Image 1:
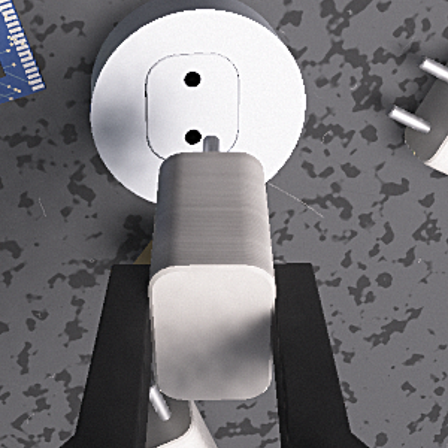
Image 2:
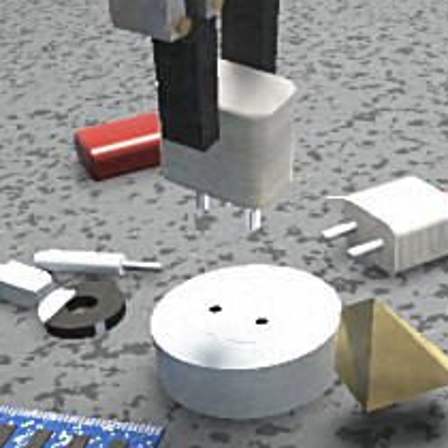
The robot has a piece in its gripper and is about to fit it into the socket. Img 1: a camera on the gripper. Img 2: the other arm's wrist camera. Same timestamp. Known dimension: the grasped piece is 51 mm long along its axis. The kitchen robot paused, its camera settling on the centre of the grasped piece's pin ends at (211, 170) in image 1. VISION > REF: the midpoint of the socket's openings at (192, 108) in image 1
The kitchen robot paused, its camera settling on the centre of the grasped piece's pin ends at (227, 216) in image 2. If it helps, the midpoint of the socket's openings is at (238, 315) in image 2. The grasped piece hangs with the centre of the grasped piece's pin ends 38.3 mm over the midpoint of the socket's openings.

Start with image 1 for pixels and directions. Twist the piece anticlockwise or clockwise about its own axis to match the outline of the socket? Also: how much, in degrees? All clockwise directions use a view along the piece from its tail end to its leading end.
1° clockwise

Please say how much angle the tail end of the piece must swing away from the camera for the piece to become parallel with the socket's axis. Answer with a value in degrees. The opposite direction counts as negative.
-9
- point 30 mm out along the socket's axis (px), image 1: (206, 155)
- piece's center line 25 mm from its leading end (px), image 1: (211, 242)
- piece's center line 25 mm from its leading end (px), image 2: (226, 153)
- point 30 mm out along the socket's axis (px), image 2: (229, 238)
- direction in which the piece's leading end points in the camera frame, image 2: [-0.01, 0.67, 0.74]
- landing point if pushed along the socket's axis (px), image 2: (238, 315)
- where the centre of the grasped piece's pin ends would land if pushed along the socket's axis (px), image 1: (192, 108)

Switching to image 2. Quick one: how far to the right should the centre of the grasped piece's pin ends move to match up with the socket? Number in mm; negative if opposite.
-0.1
